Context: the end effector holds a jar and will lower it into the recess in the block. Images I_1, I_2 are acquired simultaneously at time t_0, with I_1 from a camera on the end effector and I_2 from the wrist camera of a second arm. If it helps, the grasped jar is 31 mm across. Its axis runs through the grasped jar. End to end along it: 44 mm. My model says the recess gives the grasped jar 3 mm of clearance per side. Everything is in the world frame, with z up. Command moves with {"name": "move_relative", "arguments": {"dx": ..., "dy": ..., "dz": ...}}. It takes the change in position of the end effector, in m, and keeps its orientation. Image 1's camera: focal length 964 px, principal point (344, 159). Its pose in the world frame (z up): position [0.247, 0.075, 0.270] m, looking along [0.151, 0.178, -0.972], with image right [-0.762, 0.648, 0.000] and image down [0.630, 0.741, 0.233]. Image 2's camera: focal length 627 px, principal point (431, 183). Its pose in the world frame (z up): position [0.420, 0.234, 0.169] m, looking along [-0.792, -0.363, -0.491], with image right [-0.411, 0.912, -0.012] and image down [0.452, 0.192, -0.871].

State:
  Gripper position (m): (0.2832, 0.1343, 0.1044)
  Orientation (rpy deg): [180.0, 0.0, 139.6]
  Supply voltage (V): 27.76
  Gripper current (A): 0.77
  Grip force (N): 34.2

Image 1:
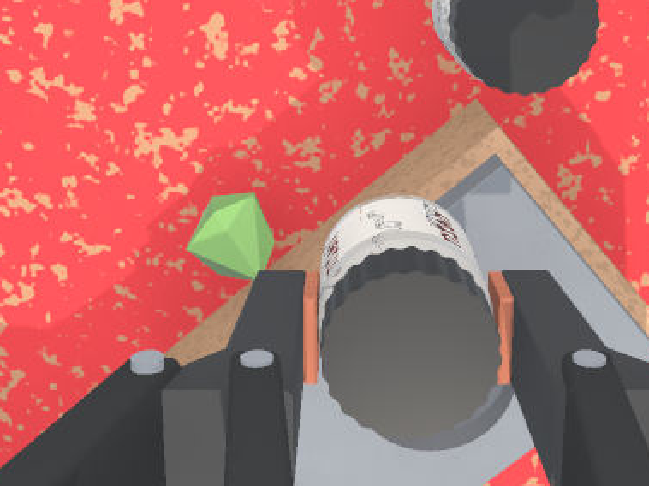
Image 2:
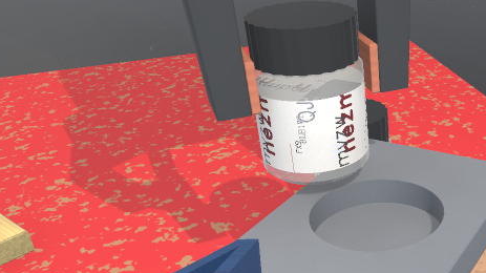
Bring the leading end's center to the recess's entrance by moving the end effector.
{"name": "move_relative", "arguments": {"dx": 0.0113, "dy": 0.0260, "dz": -0.0046}}
